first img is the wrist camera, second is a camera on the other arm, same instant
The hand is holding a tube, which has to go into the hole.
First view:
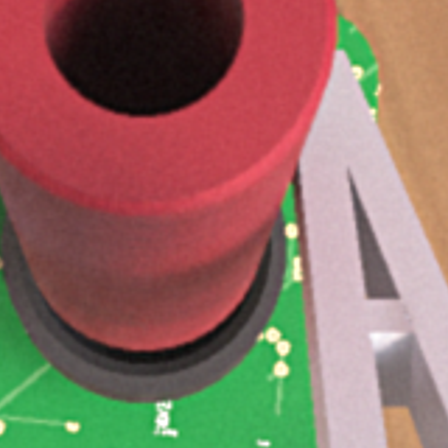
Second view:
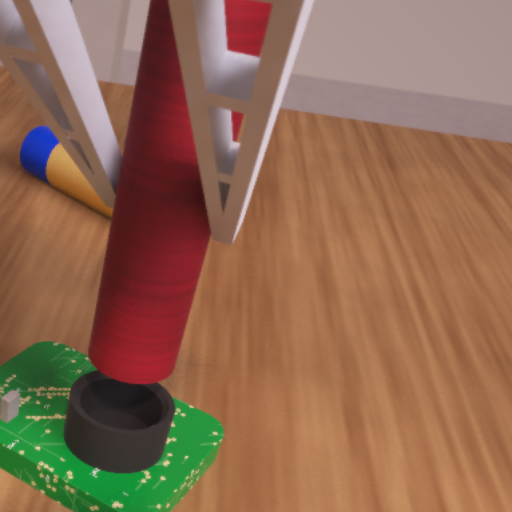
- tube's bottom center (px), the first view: [143, 226]
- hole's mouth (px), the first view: [144, 245]
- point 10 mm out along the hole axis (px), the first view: [144, 229]
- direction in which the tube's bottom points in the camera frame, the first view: [0.00, 0.34, 0.94]
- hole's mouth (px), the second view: [122, 399]
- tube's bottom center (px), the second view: [131, 357]
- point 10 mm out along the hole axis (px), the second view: [130, 365]
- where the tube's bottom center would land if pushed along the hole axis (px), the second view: [121, 399]
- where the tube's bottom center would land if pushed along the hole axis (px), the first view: [143, 246]
